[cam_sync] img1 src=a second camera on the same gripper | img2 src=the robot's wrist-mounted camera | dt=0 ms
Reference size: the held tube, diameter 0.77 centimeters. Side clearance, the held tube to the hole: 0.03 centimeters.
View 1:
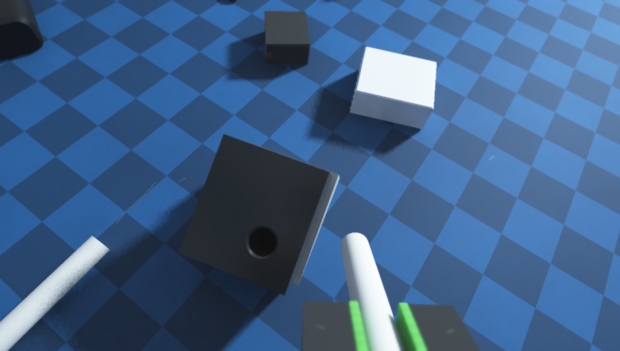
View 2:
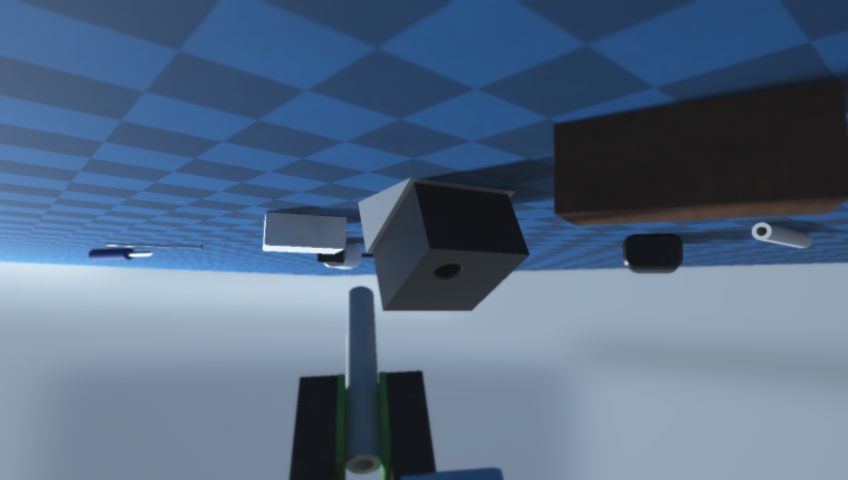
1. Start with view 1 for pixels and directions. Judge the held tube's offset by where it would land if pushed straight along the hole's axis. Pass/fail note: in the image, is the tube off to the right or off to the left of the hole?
Off to the right
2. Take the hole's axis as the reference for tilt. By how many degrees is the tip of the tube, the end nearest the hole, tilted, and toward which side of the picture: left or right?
5° to the left
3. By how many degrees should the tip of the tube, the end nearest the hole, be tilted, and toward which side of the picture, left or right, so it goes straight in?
5° to the right
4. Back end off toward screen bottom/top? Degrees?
Toward screen bottom, 21°
